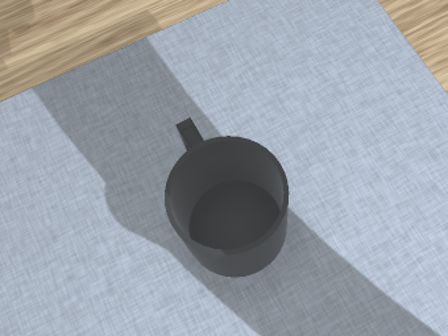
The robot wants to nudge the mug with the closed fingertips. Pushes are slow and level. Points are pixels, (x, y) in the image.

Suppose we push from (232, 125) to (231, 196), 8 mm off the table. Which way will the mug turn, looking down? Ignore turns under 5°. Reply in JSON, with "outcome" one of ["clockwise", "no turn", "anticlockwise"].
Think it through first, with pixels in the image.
In the image, it goes mostly down.
The center of mass is at (228, 207). Projected to the push's height, it's at (232, 217).
The push's line passes through the center of mass.
Pushing down, through the center of mass, slides it with almost no turn.
Answer: {"outcome": "no turn"}
